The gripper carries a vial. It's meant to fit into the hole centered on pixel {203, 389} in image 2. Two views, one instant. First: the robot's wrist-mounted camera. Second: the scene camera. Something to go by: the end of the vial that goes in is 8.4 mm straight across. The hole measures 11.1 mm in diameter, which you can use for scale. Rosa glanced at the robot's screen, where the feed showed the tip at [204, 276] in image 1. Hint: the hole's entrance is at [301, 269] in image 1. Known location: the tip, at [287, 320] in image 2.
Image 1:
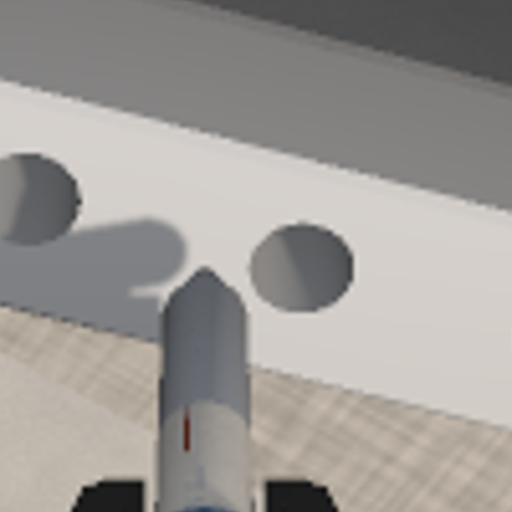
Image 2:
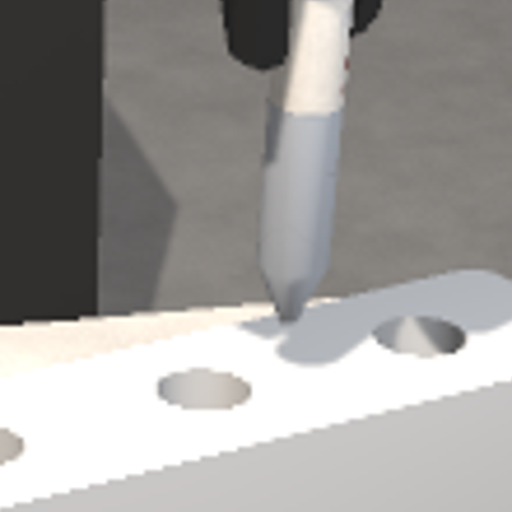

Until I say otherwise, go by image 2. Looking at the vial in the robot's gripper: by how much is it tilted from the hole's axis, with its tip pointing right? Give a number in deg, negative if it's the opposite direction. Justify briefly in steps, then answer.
Tip at [287, 320]
30 mm back along its center line: [307, 79]
If it were straight, that would be at [299, 76]
The difference has a component of 8.1 px right
At about 9.02 px/mm, that's 8.1 / 9.02 = 0.9 mm
Its tail end leans asin(0.9 / 30) = 2° that way, so its tip points left
Final answer: -2
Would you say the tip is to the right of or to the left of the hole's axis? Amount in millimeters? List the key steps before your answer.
Tip at [287, 320], hole at [203, 389]
Gap along the axis ≈ 6.5 mm
Pushed straight in, it lands at [285, 371]
Its miss has a component of 80.7 px right
Scale that way ≈ 8.79 px/mm
Offset = 80.7 / 8.79 = 9.2 mm
Final answer: 9.2 mm right
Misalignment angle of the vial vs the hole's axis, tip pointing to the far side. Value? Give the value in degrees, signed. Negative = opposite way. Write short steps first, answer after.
Tip at [287, 320]
30 mm back along its center line: [307, 79]
If it were straight, that would be at [299, 76]
The difference has a component of 2.6 px to the near side
At about 3.43 px/mm, that's 2.6 / 3.43 = 0.8 mm
Its tail end leans asin(0.8 / 30) = 2° that way, so its tip points to the far side
Final answer: 2
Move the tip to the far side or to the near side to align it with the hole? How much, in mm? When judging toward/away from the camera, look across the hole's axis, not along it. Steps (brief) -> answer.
Image 2: tip at [287, 320], hole at [203, 389]
Image 1: tip at [204, 276], hole at [301, 269]
Let g be the gap along the axis, d the offset away from image 2's camera, and s the offset to the right in image 2
s ≈ 9.2 mm
In image 2 it looks 8.3 mm out along the axis: 0.9 g + 0.44 d = 8.3
In image 1 it looks -9.9 mm across the axis (right is positive): -0.82 d - 0.58 s = -9.9
Solving: g = 6.5 mm, d = 5.6 mm
Final answer: 5.6 mm to the near side
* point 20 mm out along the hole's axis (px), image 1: [311, 386]
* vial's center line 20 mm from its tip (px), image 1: [204, 392]
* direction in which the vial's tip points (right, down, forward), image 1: [0.00, -0.33, 0.94]
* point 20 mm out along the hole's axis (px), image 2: [210, 229]
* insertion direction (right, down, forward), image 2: [-0.03, 0.91, 0.42]
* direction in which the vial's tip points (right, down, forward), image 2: [-0.06, 0.89, 0.44]
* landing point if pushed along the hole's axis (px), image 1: [204, 240]
